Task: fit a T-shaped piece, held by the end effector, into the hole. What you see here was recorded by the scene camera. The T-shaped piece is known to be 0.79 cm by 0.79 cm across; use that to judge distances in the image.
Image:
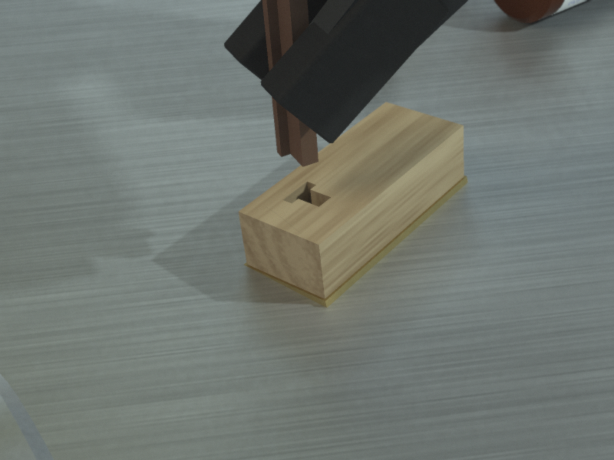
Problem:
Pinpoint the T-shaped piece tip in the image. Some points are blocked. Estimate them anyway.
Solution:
(302, 155)
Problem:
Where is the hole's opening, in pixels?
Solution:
(309, 196)
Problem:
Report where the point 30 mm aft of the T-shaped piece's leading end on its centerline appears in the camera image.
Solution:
(291, 26)
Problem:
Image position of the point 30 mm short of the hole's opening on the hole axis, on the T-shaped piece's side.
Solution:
(296, 73)
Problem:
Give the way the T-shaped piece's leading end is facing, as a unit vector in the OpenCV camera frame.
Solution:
[0.06, 0.79, 0.61]
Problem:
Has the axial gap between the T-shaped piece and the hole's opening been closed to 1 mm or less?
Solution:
No
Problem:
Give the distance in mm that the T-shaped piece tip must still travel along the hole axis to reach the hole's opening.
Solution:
11 mm
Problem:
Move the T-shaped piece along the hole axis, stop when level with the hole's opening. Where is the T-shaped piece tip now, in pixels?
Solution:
(307, 198)
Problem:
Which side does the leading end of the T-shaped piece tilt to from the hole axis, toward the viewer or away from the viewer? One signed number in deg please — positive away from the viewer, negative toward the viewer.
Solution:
1
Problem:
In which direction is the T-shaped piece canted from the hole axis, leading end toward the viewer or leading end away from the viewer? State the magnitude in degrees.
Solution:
Away, 1°
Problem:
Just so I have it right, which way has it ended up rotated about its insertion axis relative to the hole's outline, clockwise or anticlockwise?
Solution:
Clockwise
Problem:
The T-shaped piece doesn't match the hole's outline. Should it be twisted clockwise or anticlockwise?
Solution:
anticlockwise
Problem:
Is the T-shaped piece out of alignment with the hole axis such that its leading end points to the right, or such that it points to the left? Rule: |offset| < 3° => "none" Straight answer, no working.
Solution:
none
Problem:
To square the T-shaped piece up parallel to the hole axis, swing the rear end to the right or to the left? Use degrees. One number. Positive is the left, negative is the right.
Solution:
2
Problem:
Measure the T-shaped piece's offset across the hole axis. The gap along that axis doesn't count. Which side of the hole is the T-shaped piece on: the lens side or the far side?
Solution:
the lens side
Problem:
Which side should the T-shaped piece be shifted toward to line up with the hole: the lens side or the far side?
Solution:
the far side
